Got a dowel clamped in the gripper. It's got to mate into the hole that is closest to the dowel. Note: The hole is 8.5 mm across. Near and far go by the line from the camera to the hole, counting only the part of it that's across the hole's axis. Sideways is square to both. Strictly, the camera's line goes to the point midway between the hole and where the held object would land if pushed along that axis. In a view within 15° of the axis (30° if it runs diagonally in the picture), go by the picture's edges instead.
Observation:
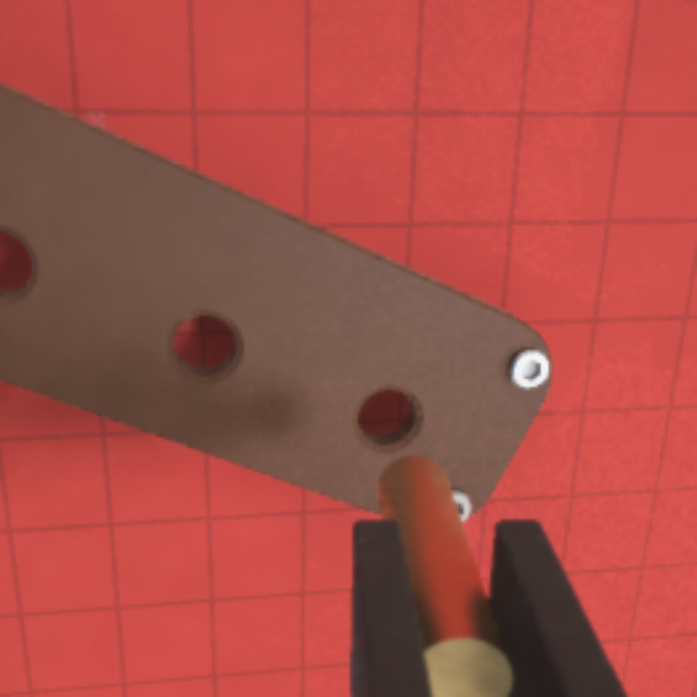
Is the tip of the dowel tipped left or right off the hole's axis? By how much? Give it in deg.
Right, 8°
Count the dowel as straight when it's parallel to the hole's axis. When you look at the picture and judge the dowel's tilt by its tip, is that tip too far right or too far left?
The tip is too far right.
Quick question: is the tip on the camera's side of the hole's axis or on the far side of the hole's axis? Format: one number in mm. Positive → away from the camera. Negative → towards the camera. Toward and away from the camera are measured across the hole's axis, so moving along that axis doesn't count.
-2.5
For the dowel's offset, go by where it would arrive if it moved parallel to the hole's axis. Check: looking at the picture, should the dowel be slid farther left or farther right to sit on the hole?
Farther right
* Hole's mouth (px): (388, 420)
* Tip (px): (412, 487)
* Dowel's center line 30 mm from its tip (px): (451, 647)
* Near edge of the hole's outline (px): (374, 396)
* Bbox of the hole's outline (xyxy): [359, 392, 417, 447]
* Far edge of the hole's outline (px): (402, 442)
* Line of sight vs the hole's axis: 26°
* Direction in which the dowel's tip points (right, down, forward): [0.00, -0.37, 0.93]
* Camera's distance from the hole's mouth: 12.5 cm
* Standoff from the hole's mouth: 23.9 mm
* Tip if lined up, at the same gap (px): (436, 495)
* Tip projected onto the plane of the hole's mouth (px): (368, 413)
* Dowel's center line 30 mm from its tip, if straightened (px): (505, 643)
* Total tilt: 9°
